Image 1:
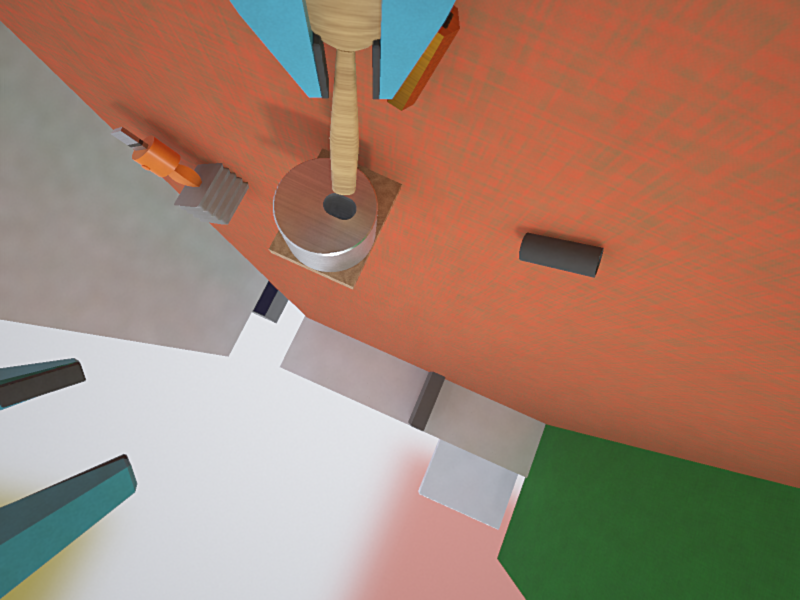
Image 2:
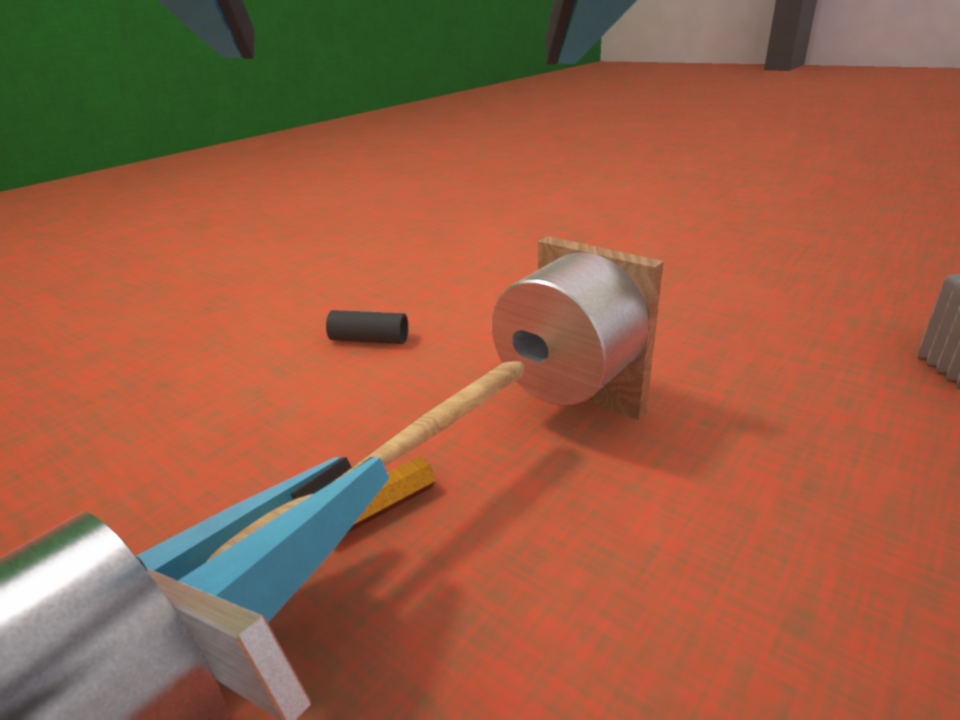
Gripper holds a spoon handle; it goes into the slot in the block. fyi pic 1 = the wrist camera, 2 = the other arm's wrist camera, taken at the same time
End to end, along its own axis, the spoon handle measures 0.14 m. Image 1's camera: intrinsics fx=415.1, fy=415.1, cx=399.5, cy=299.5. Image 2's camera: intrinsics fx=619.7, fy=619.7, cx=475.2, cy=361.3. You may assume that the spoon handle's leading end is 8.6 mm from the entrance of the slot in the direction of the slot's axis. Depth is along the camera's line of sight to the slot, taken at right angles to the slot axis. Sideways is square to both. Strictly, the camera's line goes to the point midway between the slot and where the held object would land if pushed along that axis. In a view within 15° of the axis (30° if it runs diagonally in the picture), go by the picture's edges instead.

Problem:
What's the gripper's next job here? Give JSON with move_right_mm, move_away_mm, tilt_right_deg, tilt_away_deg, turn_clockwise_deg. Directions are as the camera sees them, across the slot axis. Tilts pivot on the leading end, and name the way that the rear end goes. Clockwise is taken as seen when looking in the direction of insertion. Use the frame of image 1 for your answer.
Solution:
{"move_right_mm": -3.0, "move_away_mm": -4.6, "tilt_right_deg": -3, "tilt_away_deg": 1, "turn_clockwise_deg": 22}

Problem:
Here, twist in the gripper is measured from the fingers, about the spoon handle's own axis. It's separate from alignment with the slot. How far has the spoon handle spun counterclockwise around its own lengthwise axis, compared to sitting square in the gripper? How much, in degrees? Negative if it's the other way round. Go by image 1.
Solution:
-3
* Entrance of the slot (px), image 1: [339, 206]
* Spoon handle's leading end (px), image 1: [343, 191]
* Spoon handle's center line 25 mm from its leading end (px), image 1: [344, 168]
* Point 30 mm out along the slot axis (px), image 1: [336, 181]
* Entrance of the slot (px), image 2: [530, 346]
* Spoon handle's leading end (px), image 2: [517, 365]
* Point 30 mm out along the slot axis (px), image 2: [485, 377]
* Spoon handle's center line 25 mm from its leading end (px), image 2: [478, 392]
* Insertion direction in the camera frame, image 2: [0.64, -0.42, 0.65]
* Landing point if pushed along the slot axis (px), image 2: [529, 357]
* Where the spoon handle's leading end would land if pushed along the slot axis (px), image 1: [344, 198]

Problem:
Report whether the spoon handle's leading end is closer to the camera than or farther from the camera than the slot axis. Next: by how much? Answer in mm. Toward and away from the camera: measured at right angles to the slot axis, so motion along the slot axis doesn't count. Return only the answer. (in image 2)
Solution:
4.0 mm farther

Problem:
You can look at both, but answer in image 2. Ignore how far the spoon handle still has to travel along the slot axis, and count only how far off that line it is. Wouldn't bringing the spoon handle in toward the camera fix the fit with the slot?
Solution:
Yes

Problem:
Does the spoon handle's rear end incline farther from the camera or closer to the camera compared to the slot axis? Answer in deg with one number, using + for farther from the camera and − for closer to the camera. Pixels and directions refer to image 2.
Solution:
3

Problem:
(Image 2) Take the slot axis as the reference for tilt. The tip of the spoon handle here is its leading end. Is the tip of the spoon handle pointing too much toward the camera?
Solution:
Yes
